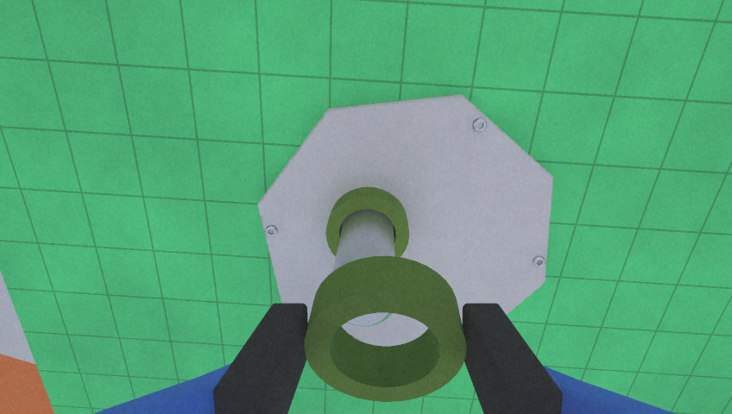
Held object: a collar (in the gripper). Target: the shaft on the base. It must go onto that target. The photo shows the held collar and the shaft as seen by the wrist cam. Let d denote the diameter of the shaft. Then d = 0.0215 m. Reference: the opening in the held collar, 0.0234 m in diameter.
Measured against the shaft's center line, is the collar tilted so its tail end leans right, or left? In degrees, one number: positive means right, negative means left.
0
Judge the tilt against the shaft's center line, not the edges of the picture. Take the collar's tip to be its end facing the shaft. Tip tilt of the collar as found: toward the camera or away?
As found, the tip is tilted 7° toward the camera.
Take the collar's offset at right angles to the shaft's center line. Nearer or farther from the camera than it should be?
nearer
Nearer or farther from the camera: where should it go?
farther
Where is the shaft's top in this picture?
(362, 302)
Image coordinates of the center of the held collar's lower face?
(384, 312)
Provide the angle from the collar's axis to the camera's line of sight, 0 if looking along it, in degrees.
45
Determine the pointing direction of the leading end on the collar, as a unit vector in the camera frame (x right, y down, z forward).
[0.04, -0.51, 0.86]
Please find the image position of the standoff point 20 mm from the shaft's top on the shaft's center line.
(358, 350)
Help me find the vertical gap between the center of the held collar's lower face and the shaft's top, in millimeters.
21.3
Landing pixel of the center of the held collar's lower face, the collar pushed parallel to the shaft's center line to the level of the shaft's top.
(384, 265)
